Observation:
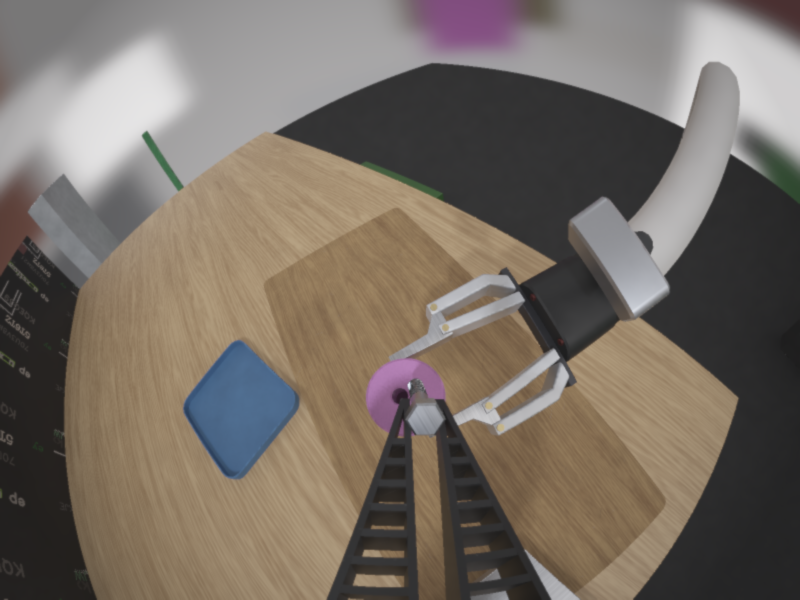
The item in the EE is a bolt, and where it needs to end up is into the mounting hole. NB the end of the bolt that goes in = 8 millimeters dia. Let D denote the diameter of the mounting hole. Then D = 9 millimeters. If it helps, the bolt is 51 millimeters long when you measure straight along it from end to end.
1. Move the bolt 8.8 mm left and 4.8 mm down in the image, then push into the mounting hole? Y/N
No. Swing the bolt's rear end 5.3 deg left and 19.5 deg up in the image, pivoting on its tip. Then make that move, and push it straight in.

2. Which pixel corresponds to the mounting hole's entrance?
(399, 396)

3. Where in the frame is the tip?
(415, 385)

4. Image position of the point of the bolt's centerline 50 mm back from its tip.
(425, 419)

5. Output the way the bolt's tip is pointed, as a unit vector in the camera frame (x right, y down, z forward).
[-0.02, 0.02, 1.00]

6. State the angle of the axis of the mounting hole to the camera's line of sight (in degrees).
5.3 deg

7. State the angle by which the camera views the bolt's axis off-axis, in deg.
14.9 deg

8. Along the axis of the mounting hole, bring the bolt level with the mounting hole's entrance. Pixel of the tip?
(416, 387)

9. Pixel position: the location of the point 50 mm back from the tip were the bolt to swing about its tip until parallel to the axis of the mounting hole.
(412, 372)
